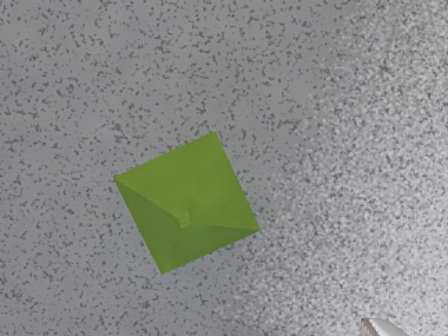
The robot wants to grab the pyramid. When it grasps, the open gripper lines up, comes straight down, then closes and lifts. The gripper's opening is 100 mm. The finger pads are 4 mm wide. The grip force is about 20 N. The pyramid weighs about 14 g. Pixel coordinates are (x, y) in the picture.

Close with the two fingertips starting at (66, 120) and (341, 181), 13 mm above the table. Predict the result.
The fingers miss it, and close on air.
